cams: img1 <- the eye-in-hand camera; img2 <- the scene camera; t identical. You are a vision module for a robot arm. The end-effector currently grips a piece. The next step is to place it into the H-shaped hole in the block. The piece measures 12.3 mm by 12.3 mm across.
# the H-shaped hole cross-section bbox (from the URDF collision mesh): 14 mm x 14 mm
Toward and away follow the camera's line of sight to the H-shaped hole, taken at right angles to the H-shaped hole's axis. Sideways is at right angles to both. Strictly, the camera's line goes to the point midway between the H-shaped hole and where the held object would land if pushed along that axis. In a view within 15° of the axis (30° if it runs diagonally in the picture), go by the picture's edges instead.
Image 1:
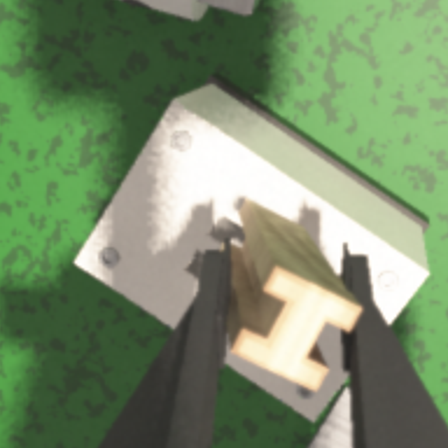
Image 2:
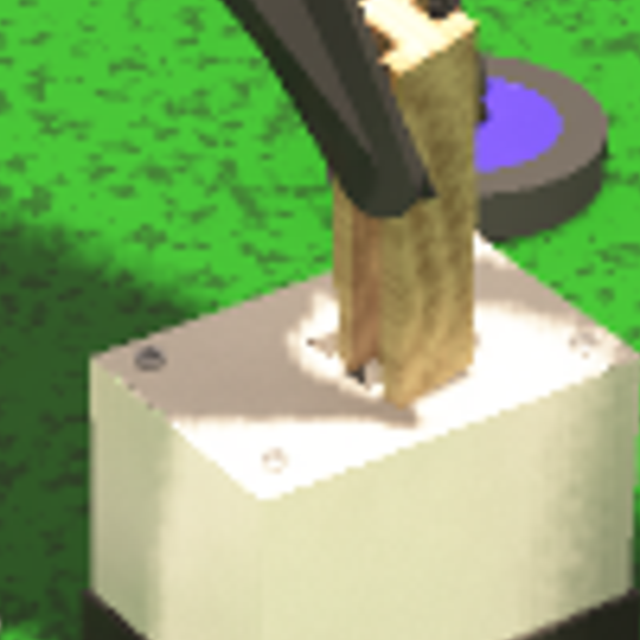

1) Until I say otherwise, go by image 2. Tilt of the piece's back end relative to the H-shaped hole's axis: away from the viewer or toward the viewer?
Toward
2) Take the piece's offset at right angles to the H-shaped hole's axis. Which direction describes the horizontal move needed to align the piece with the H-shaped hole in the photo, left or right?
Left
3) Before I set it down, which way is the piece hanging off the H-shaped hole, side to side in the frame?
Right
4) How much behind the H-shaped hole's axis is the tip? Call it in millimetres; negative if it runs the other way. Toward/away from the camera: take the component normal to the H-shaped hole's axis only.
-7.1
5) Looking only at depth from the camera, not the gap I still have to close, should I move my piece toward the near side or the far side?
Toward the far side.
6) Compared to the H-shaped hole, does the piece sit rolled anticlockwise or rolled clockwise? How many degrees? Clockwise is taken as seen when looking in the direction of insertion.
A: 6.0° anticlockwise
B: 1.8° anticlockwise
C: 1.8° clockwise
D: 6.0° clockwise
A
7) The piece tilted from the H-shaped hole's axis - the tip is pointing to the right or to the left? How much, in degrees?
Right, 1.1°
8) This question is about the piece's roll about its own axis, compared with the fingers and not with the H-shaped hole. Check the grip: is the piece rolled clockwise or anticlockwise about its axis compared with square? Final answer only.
Clockwise
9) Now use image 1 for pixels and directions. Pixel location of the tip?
[259, 240]
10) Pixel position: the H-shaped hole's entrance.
[232, 262]
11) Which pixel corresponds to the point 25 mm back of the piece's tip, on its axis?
[272, 270]
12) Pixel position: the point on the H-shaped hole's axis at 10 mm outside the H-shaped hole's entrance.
[223, 278]
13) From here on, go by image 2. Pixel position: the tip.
[404, 364]
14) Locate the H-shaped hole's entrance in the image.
[381, 346]
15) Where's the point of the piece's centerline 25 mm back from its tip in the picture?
[404, 220]
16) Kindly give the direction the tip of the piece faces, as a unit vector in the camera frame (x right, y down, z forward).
[0.06, 0.62, 0.78]
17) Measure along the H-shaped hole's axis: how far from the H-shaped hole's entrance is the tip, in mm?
1.9 mm
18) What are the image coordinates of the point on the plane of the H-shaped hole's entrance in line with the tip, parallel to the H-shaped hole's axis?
[403, 377]
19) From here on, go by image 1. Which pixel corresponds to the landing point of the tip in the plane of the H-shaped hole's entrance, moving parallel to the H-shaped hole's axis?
[261, 237]
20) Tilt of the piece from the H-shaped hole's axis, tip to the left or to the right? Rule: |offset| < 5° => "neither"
Left
